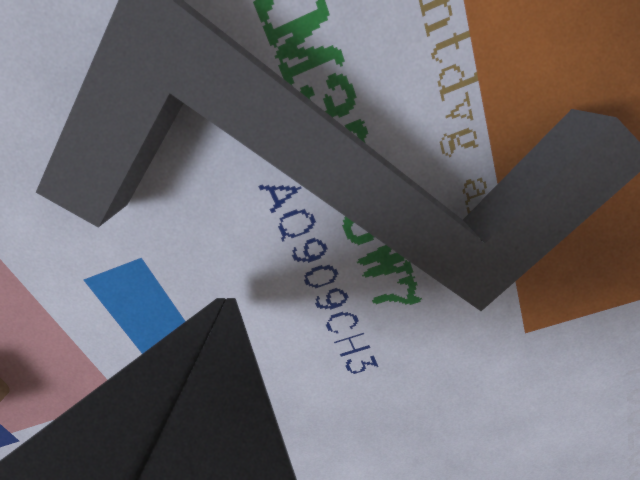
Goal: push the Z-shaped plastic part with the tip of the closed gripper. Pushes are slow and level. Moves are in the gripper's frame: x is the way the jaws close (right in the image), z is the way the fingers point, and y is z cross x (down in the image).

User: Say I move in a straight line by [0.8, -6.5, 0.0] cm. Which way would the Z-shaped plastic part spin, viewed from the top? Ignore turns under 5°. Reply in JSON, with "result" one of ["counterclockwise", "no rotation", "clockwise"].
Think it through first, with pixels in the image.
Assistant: The push goes from [228, 309] to [238, 44].
In the image, it goes mostly up.
The center of mass is at [340, 166].
The push's line passes left of the center of mass.
Pushing up, left of the center of mass, turns it clockwise.
Answer: {"result": "clockwise"}
